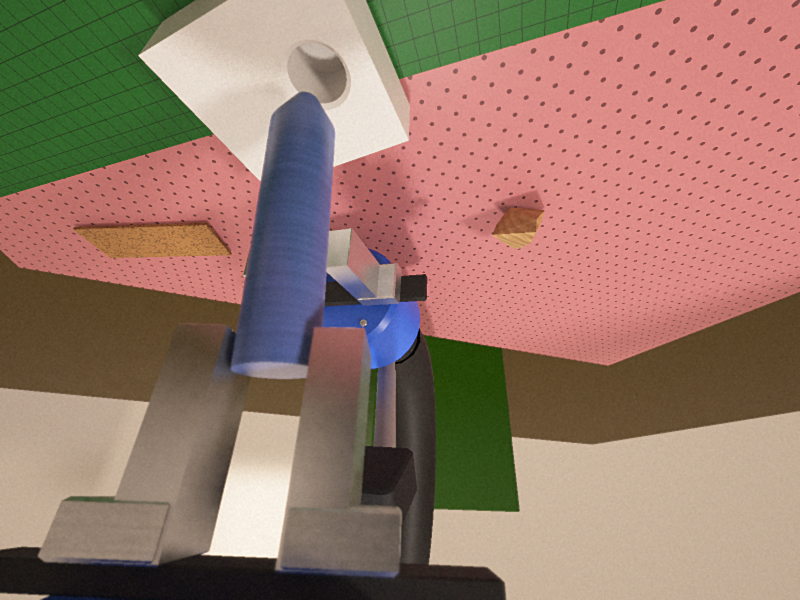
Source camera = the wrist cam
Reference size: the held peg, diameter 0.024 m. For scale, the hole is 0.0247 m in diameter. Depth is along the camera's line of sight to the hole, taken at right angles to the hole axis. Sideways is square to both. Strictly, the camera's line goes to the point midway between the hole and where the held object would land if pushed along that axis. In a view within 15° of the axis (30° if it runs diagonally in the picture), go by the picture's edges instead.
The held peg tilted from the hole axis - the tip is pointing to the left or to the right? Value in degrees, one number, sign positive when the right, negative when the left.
-6
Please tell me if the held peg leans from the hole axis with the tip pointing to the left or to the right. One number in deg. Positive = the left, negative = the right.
6
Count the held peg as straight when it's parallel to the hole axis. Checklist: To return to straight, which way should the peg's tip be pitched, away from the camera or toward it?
The tip should be pitched 5° away from the camera.
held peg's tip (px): (306, 103)
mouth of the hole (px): (316, 78)
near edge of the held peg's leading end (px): (309, 92)
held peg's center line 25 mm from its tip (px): (301, 152)
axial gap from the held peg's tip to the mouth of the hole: 18.0 mm
